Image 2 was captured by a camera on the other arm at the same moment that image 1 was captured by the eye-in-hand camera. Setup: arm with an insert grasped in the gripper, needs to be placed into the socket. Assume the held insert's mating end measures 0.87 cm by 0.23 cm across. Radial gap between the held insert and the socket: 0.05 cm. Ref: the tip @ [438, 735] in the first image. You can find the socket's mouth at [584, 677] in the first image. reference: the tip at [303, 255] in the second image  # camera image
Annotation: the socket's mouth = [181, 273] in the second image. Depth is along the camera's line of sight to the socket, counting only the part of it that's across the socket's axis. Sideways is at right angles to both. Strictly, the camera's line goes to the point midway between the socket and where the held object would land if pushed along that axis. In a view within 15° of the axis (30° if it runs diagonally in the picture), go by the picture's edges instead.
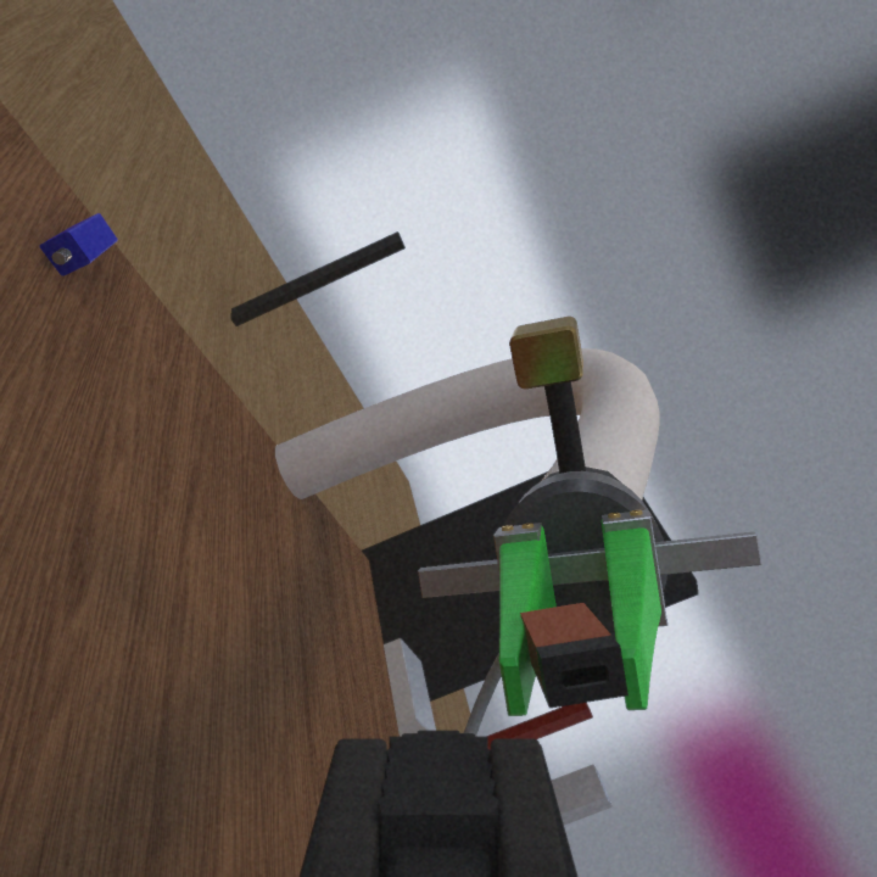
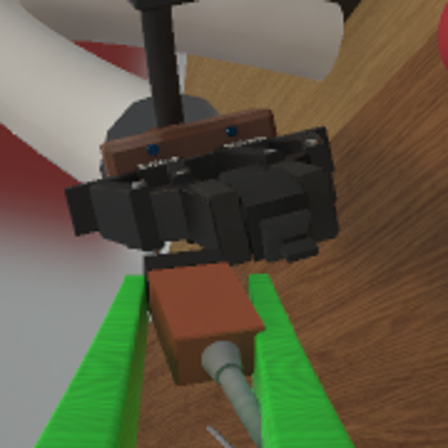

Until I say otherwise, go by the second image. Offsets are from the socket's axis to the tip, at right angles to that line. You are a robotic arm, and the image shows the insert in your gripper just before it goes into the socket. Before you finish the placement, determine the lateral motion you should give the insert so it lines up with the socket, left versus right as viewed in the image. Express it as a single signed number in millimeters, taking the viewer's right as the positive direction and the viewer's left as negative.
-26.9 mm
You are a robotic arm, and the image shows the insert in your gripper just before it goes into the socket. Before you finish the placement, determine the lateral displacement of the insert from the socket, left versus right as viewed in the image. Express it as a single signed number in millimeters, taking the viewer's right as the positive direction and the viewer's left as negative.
+26.9 mm
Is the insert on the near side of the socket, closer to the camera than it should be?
No
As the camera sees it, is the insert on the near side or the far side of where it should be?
the far side
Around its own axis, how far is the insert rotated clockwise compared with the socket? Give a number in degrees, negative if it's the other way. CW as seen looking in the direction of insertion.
9
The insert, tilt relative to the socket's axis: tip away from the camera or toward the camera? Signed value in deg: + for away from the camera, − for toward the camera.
0
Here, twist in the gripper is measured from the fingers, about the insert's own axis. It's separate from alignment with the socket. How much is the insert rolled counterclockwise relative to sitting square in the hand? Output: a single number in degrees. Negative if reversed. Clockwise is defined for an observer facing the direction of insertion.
0
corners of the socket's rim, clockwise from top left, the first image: [561, 673], [605, 666], [607, 680], [564, 687]
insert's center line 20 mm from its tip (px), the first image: [438, 791]
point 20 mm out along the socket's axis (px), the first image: [609, 718]
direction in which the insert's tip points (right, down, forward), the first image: [0.00, -0.01, 1.00]
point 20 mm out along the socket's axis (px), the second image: [164, 237]
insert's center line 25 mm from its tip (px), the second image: [272, 216]
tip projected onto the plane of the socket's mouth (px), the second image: [315, 270]
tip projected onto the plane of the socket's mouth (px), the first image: [438, 717]
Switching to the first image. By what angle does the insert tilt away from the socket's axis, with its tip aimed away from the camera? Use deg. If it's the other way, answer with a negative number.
0
